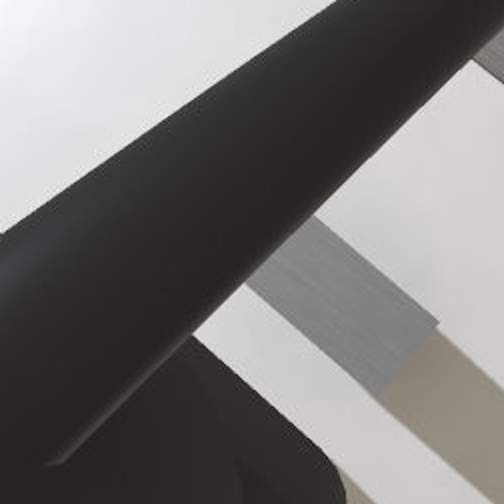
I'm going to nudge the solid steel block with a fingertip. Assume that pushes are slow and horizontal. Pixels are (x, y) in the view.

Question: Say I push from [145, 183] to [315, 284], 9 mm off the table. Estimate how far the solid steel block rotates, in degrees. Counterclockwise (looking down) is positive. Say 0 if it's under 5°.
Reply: 0
